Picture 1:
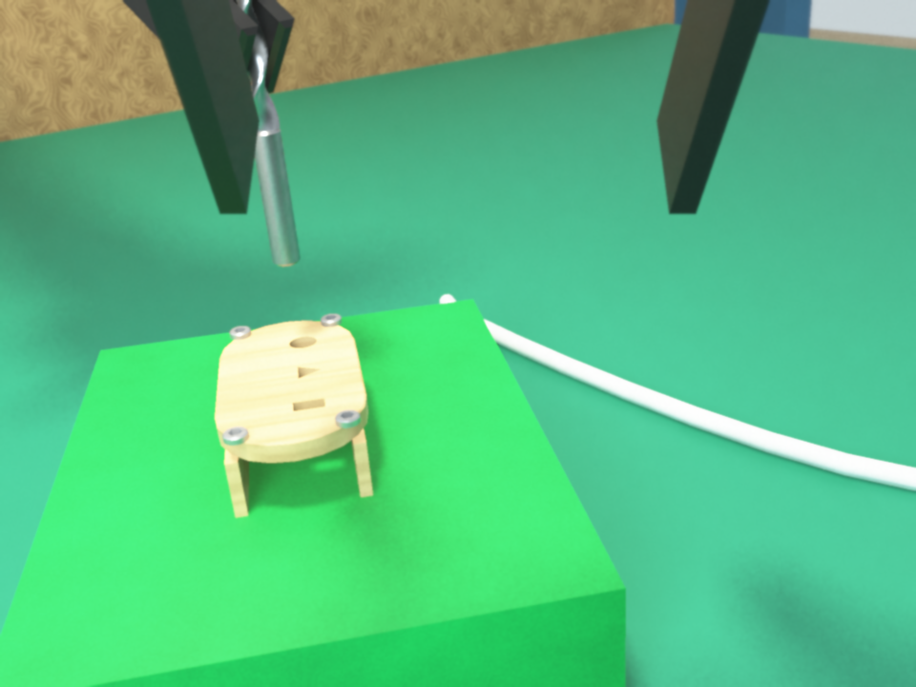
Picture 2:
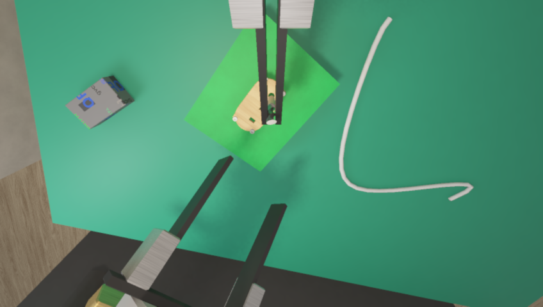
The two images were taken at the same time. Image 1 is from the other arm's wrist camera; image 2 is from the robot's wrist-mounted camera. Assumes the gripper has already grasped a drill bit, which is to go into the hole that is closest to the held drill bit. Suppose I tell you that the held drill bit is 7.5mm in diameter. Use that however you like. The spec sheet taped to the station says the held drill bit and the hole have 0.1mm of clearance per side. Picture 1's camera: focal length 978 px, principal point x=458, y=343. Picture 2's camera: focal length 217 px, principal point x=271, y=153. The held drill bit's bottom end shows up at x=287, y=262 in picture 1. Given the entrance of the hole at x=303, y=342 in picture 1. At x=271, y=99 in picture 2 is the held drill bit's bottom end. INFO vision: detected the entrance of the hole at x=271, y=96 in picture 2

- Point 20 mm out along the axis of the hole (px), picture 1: x=292, y=275
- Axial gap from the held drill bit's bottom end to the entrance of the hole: 23.6 mm
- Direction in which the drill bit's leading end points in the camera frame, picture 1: [0.08, 0.90, 0.43]

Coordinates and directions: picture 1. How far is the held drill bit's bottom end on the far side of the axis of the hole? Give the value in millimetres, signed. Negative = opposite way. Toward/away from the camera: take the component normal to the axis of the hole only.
1.1
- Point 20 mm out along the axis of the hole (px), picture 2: x=271, y=99
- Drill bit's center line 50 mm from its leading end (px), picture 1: x=256, y=73
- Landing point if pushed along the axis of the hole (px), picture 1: x=299, y=341
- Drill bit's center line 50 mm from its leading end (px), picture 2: x=271, y=111
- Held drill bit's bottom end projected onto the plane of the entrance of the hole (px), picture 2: x=271, y=94

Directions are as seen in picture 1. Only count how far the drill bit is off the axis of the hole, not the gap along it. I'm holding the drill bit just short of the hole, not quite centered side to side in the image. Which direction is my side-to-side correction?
Rightward.

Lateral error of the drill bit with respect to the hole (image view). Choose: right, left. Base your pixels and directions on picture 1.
Left

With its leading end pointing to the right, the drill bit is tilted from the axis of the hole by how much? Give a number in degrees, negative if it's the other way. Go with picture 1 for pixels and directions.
0
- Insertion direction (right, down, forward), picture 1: [0.07, 0.90, 0.43]

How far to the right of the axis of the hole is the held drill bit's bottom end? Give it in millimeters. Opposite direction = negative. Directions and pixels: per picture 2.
-0.1
